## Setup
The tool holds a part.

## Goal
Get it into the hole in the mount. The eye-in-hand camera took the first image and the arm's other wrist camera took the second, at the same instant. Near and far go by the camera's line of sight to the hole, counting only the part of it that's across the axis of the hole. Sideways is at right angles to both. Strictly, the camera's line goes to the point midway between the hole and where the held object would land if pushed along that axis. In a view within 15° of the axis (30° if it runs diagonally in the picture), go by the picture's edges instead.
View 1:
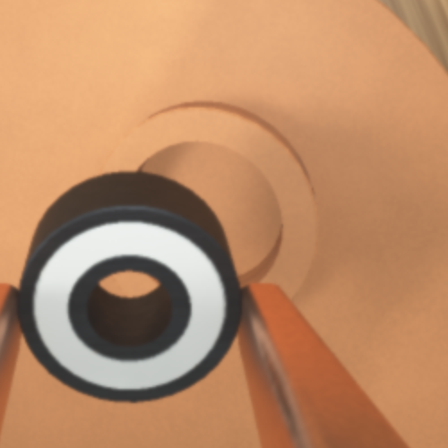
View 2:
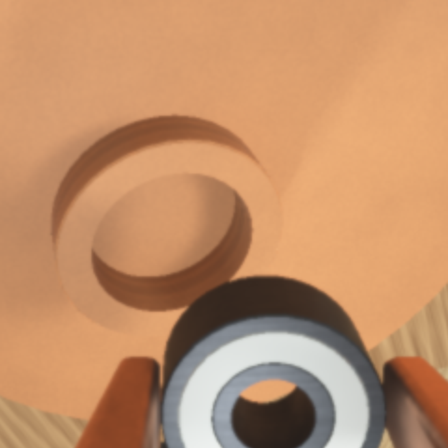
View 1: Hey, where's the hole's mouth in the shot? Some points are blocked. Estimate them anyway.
[199, 221]

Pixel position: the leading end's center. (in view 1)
[129, 263]

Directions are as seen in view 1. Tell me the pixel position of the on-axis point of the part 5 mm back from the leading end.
[129, 285]

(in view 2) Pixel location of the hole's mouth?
[174, 245]

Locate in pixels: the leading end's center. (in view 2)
[263, 368]

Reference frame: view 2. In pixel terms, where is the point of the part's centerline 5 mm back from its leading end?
[268, 392]

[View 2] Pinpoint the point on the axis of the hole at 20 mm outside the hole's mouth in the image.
[205, 327]

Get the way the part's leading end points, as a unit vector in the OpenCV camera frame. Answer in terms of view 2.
[0.02, -0.18, 0.98]

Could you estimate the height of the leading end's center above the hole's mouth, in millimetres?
27.5 mm

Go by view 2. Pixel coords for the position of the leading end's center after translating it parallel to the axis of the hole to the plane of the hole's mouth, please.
[208, 248]

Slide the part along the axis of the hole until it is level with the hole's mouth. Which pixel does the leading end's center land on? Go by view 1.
[165, 207]

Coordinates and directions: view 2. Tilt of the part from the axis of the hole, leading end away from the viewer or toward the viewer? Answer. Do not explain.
Away

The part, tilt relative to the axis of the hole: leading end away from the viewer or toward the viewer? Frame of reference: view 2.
Away

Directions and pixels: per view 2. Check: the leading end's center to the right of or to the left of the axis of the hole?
Right

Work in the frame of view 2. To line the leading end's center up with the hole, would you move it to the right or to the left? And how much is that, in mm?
Left, 5.5 mm

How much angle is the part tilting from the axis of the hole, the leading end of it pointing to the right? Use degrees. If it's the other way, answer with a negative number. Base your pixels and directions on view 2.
9.6

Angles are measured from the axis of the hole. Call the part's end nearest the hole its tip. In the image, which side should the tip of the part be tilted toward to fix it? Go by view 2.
Left

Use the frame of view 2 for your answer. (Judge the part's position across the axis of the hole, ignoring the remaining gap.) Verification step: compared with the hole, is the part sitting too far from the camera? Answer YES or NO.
YES

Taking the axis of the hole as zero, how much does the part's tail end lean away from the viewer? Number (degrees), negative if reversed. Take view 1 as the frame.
4.6

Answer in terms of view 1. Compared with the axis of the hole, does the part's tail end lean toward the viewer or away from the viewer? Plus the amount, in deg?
Away, 4.6 deg
